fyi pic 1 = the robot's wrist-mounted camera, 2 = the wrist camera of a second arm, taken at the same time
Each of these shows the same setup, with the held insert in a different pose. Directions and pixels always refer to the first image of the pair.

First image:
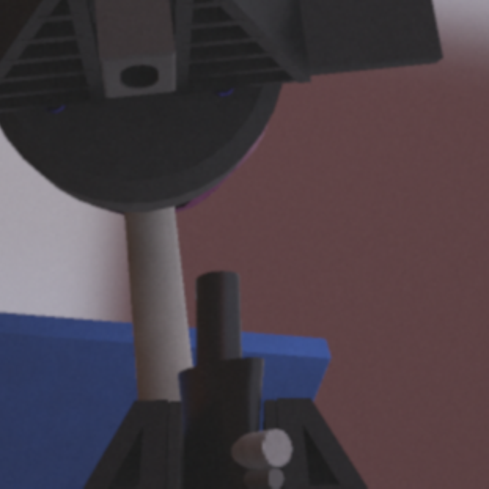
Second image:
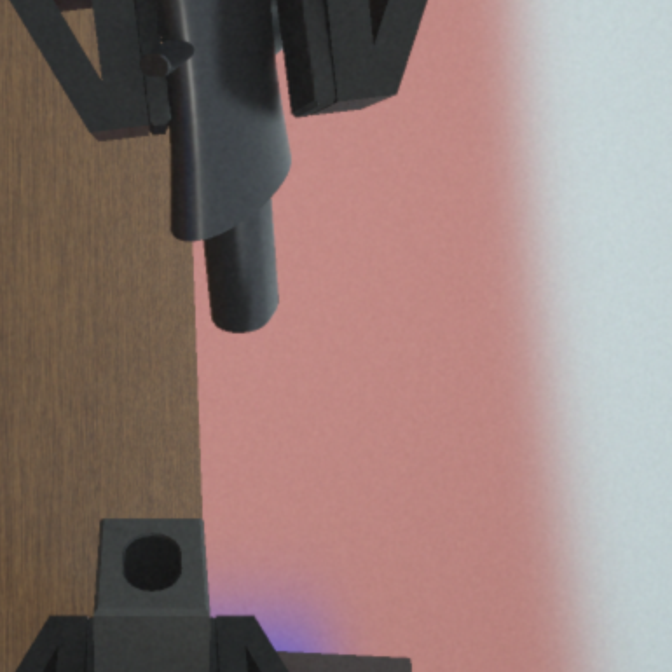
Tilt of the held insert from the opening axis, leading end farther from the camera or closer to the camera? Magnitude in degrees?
Closer, 1 deg
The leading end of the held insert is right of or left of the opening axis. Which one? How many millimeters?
Right, 7 mm
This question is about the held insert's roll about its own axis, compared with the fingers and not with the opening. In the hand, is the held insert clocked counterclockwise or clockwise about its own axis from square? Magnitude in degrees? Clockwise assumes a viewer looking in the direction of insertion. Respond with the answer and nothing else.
Clockwise, 29 deg
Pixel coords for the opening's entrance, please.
(139, 77)
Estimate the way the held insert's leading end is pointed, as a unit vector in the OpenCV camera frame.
[-0.01, -0.87, 0.49]

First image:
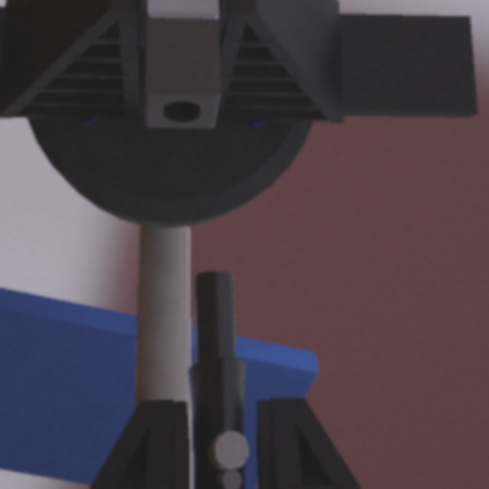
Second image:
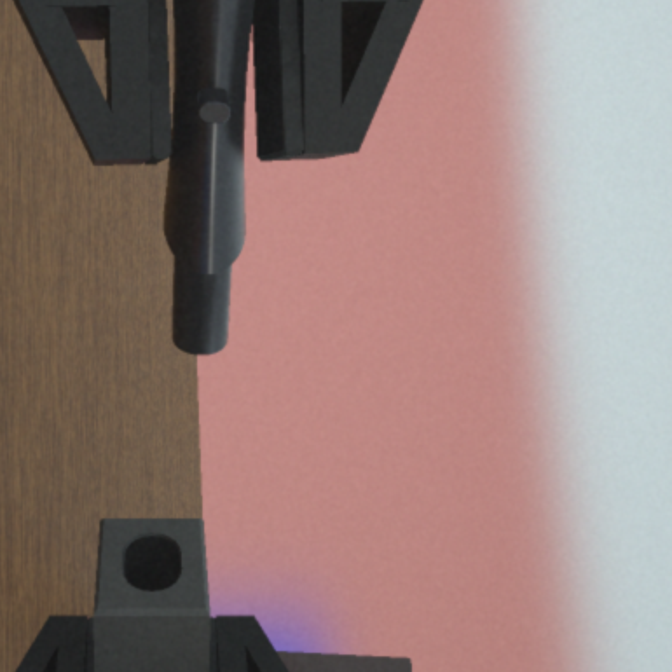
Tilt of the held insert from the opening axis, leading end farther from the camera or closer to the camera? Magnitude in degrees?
Closer, 2 deg
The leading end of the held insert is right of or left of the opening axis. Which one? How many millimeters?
Right, 4 mm
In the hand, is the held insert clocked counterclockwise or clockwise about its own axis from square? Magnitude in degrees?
Clockwise, 6 deg
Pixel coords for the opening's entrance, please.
(181, 112)
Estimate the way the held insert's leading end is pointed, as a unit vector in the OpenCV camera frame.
[-0.03, -0.88, 0.48]

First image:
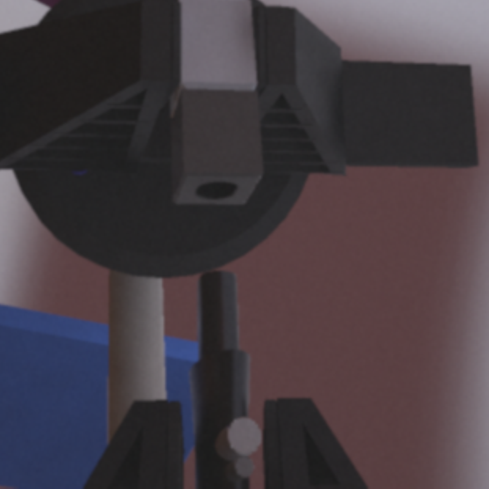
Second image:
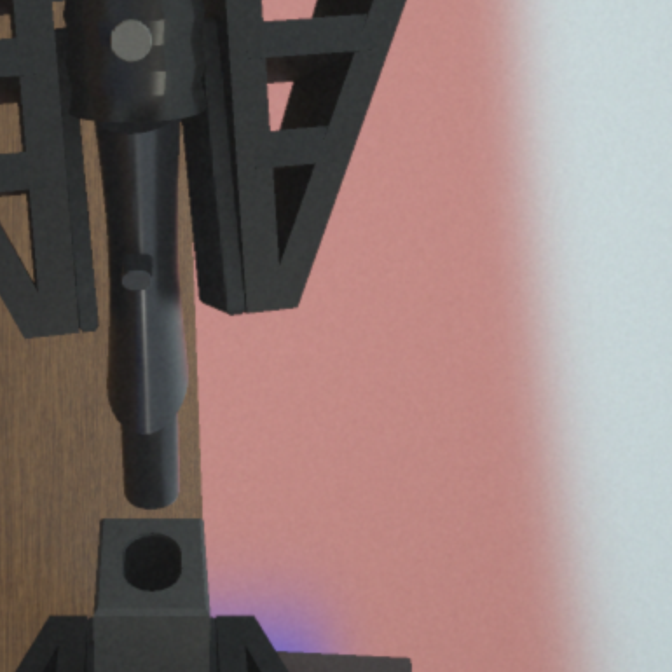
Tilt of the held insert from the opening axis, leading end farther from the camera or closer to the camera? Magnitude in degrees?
Farther, 4 deg
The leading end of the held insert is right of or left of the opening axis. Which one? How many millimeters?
0 mm
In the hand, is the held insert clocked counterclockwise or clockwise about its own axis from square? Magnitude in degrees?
Clockwise, 12 deg
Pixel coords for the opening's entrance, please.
(216, 190)
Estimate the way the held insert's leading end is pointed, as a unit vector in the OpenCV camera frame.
[-0.02, -0.83, 0.55]

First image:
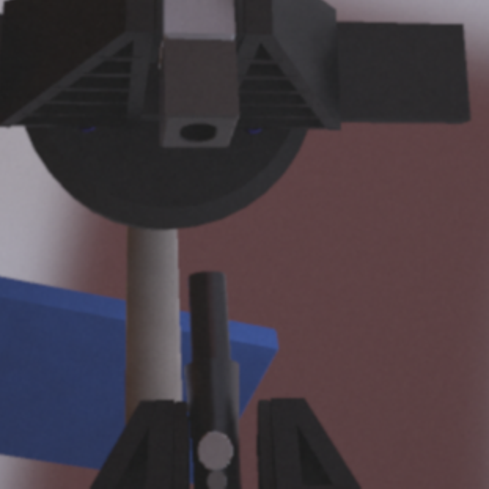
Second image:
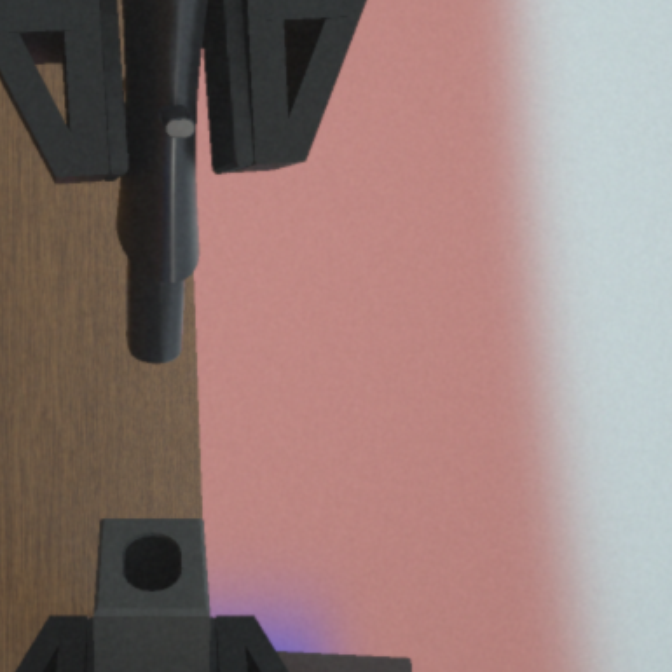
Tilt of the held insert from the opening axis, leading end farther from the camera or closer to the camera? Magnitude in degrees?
0 deg
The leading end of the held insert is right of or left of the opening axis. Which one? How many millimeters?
Right, 1 mm
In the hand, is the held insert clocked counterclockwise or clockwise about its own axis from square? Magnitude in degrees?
0 deg
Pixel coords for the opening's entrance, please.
(198, 133)
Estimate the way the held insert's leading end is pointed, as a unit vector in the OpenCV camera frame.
[-0.05, -0.88, 0.47]

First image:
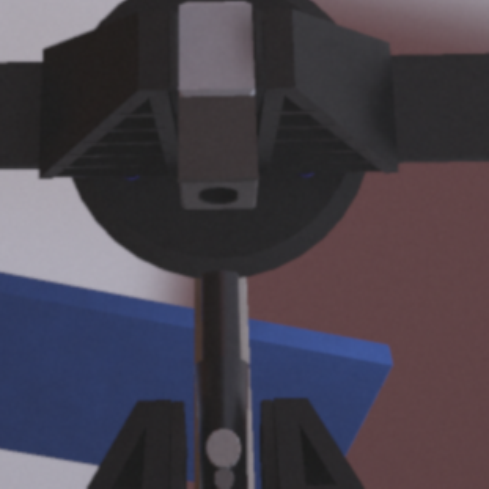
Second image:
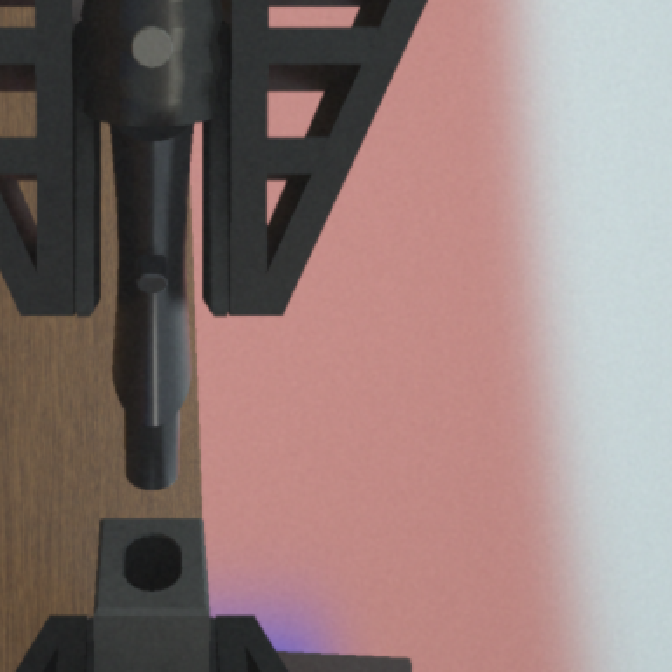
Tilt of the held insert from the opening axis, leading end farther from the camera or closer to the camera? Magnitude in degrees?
0 deg
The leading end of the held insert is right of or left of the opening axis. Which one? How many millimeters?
0 mm
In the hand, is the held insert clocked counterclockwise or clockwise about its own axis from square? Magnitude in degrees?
0 deg
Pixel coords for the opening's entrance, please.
(218, 196)
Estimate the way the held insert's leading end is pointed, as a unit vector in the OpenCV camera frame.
[-0.01, -0.87, 0.49]
